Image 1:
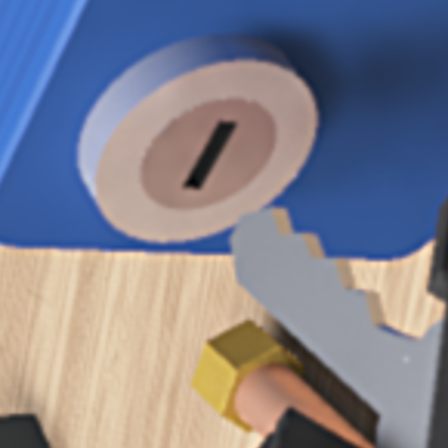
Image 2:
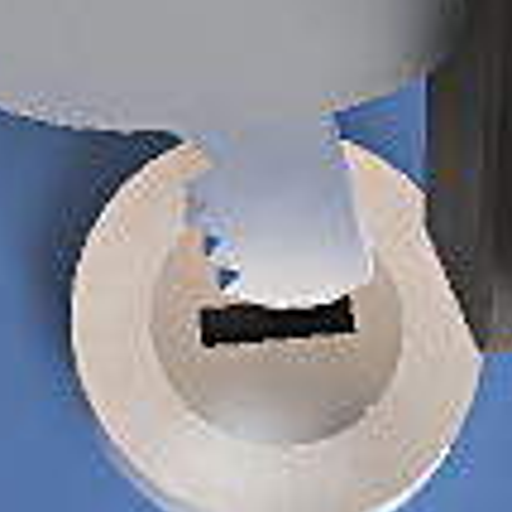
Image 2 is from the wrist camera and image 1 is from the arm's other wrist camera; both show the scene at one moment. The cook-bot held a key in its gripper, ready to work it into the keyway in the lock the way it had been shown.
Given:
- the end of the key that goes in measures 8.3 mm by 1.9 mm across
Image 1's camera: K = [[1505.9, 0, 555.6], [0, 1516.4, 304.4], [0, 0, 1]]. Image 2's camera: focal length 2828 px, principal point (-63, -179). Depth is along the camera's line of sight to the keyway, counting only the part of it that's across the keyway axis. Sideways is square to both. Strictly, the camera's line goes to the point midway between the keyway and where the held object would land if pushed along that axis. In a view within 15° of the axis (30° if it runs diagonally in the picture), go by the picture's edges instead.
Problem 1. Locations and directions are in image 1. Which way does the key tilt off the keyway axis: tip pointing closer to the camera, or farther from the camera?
Farther
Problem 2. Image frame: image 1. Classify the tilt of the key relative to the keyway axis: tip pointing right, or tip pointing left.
Left
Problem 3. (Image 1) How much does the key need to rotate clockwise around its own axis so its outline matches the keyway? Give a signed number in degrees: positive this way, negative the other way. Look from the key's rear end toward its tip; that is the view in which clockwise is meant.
-5
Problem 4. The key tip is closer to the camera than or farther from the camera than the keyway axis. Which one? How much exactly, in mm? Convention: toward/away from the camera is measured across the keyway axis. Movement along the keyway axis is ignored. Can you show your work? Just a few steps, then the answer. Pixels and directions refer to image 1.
Image 1: tip at (243, 227), keyway at (209, 155)
Image 2: tip at (299, 289), keyway at (276, 320)
Let g be the gap along the axis, d the offset away from image 1's camera, and s the offset to the right in image 1
s ≈ -1.0 mm
In image 1 it looks 7.3 mm out along the axis: 0.77 g + 0.64 d = 7.3
In image 2 it looks 1.9 mm out along the axis: 0.31 g + 0.92 d + 0.25 s = 1.9
Solving: g = 10.5 mm, d = -1.2 mm
So: Closer, 1.2 mm
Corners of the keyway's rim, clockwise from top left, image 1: (219, 119), (238, 122), (200, 189), (181, 187)
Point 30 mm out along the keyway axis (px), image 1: (352, 379)
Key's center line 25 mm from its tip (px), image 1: (411, 376)
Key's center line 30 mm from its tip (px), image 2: (212, 46)
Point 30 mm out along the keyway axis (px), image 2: (337, 127)
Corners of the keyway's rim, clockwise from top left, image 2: (197, 308), (349, 293), (356, 332), (202, 348)
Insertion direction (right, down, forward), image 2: [0.01, 0.46, 0.89]
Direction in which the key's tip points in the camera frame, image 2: [0.23, 0.49, 0.84]
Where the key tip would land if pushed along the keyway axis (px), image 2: (280, 347)
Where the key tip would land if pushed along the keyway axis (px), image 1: (196, 153)
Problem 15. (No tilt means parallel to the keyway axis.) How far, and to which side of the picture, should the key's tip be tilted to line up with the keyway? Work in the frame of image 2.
13° to the left
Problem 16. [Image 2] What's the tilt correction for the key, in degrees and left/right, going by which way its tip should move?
13° left
